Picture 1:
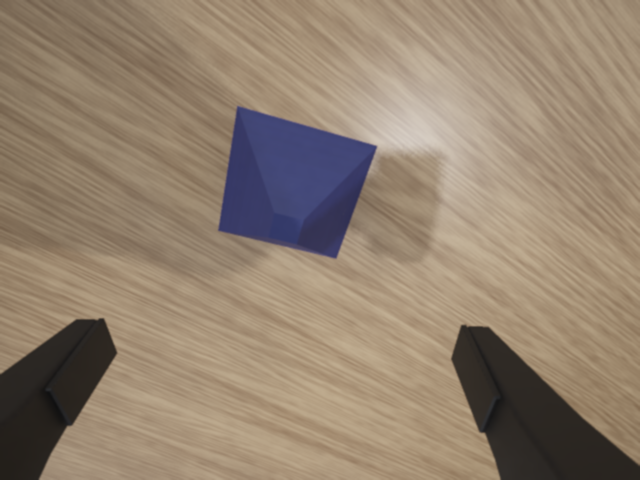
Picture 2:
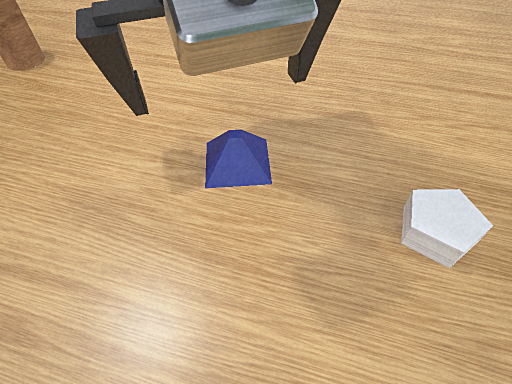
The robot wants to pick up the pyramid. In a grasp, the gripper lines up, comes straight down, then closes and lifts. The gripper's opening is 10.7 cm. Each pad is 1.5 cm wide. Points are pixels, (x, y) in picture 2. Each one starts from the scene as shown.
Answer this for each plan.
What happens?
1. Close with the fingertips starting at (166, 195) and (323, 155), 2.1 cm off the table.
The fingers miss it, and close on air.
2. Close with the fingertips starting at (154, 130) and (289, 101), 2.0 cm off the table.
The fingers miss it, and close on air.
